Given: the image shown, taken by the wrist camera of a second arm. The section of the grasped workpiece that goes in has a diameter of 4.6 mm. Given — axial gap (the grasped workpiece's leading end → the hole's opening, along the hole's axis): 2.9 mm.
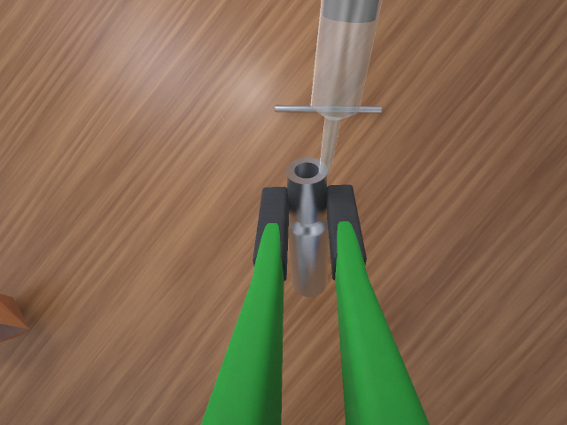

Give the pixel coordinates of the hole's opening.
(306, 170)
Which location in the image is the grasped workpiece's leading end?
(324, 171)
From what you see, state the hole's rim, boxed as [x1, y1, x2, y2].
[294, 162, 318, 178]
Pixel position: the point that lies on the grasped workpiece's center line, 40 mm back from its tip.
(346, 30)
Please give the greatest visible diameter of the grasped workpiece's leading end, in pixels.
12 px
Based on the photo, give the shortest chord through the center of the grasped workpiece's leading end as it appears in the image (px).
7 px
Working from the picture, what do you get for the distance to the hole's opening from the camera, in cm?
10.8 cm
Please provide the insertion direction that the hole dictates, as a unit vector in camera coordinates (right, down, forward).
[0.07, 0.68, 0.73]
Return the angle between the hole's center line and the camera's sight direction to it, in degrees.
50 deg
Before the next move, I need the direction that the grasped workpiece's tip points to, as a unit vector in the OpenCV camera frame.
[-0.04, 0.74, 0.67]
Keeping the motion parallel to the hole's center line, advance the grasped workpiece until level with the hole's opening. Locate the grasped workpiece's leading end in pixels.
(324, 178)
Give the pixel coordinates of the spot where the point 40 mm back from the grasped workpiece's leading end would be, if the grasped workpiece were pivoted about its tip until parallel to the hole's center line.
(328, 35)
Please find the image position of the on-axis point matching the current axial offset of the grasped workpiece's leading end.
(306, 163)
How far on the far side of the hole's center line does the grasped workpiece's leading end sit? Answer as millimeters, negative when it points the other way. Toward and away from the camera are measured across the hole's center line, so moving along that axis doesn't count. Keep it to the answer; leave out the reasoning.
-4
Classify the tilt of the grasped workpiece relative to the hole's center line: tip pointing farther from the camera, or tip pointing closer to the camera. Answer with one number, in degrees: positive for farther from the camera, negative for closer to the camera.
-6
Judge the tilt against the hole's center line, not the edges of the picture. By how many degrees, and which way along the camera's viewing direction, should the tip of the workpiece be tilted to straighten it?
6° away from the camera
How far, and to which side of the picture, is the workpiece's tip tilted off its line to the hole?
6° to the left
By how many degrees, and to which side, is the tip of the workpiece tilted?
6° to the left
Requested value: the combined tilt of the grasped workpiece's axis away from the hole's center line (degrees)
8 deg
